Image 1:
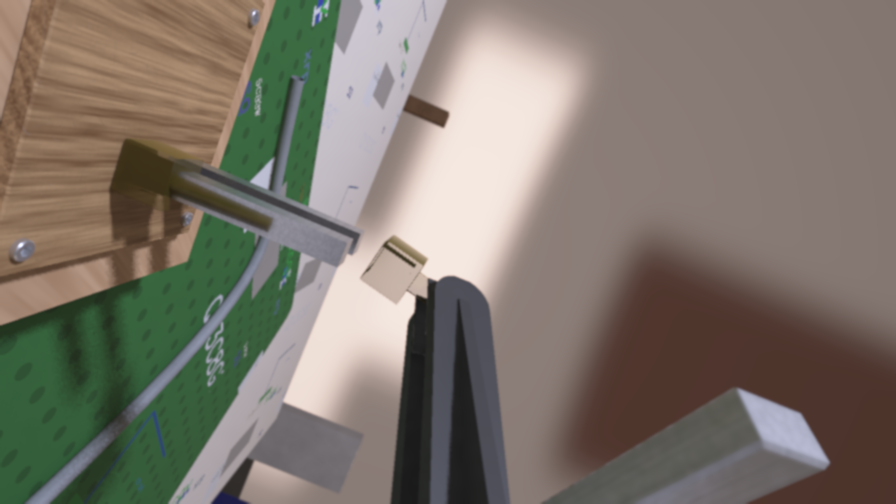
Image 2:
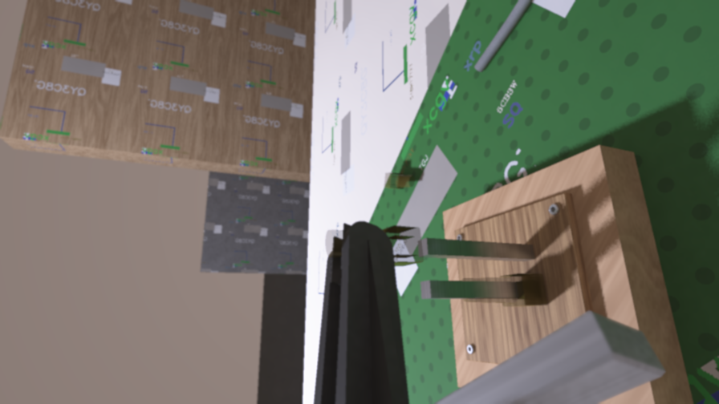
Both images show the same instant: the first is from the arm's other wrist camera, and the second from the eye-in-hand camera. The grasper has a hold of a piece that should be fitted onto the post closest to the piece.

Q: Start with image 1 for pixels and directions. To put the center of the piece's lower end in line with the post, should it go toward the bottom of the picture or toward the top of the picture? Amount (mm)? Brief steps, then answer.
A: Leading end at [377, 255], post at [358, 243]
Gap along the axis ≈ 5.8 mm
Pushed straight on, it lands at [356, 247]
Its miss has a component of 4.6 px toward the bottom of the picture
Scale that way ≈ 3.78 px/mm
Offset = 4.6 / 3.78 = 1.2 mm
=> up, 1.2 mm
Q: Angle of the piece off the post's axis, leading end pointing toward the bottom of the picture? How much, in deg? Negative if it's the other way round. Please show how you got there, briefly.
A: Leading end at [377, 255]
10 mm back along its center line: [408, 277]
If it were straight, that would be at [412, 270]
The difference has a component of 8.0 px toward the bottom of the picture
At about 3.77 px/mm, that's 8.0 / 3.77 = 2.1 mm
Its rear end leans asin(2.1 / 10) = 12° that way, so its leading end points toward the top of the picture
=> -12
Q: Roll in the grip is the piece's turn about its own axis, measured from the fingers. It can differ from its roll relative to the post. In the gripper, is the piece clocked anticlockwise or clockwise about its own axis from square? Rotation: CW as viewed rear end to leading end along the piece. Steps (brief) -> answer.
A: Across its leading end, its midline runs from [364, 274] to [390, 236]
Square in the fingers, that would run from [368, 270] to [387, 240]
So it's rolled about 25° clockwise
=> clockwise
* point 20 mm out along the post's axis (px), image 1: [428, 272]
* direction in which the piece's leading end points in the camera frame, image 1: [-0.82, -0.58, -0.04]
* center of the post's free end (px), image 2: [422, 247]
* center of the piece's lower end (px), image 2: [410, 247]
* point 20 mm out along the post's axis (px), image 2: [374, 245]
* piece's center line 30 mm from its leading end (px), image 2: [341, 243]
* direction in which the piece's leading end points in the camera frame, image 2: [0.82, 0.10, 0.57]
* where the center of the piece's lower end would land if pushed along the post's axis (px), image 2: [424, 248]
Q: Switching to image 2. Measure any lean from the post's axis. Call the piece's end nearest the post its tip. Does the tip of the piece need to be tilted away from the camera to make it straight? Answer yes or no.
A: no
